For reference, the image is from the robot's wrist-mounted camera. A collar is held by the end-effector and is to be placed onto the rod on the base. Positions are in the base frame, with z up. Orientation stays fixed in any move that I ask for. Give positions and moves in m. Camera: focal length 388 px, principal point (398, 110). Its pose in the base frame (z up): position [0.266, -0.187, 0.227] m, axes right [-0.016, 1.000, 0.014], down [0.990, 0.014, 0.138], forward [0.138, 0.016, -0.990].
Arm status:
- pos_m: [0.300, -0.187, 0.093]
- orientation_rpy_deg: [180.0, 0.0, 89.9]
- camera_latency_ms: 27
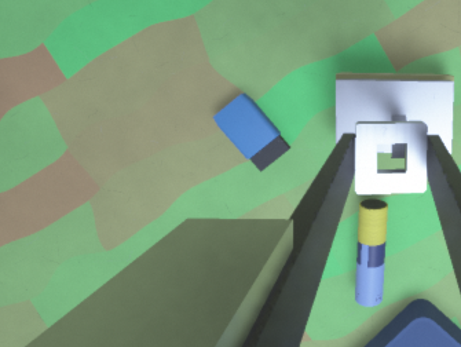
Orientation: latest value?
[180.0, 0.0, 89.9]
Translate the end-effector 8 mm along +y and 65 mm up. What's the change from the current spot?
[0.000, 0.008, 0.065]
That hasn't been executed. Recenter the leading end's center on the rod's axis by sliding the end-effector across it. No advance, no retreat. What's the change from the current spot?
[0.000, 0.004, 0.000]
